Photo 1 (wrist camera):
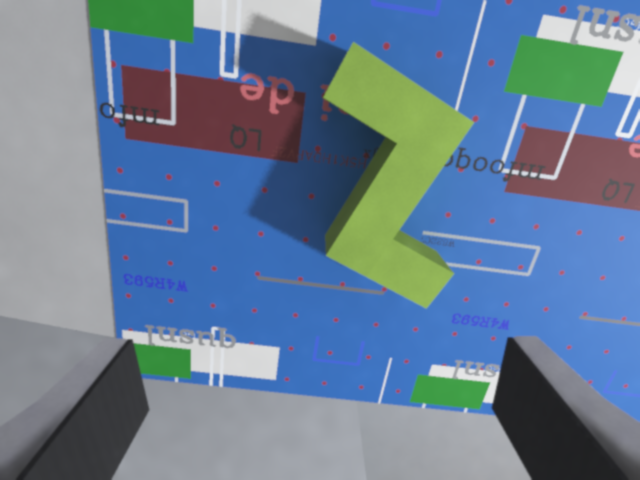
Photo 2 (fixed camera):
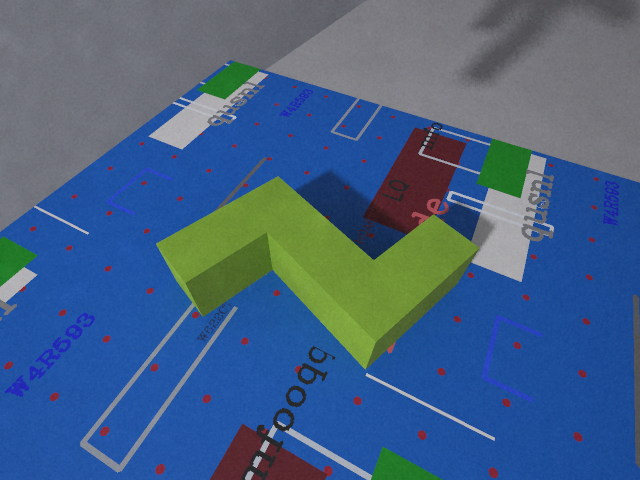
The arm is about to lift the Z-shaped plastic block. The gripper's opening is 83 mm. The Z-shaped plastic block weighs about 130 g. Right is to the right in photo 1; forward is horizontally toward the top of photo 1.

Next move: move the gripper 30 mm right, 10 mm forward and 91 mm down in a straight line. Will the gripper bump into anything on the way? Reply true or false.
false
